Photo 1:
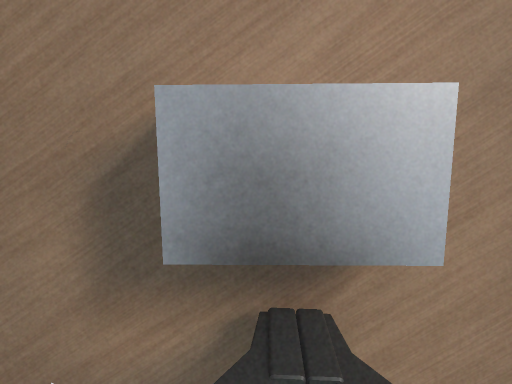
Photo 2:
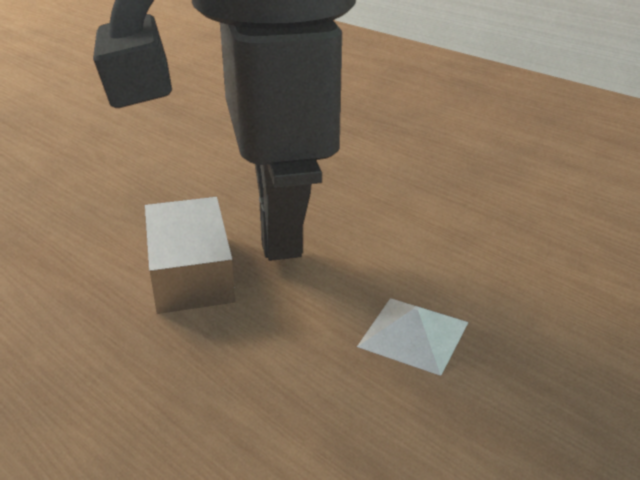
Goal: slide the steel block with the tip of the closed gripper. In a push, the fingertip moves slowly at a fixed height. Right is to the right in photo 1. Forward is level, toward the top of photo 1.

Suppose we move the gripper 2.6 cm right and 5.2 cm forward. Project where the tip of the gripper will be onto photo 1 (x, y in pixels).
(393, 165)

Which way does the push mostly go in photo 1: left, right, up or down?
up

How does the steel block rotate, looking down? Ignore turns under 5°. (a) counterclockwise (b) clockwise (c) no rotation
a

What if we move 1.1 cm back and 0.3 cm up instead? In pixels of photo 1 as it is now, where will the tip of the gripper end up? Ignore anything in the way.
(293, 382)

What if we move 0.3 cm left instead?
(283, 341)
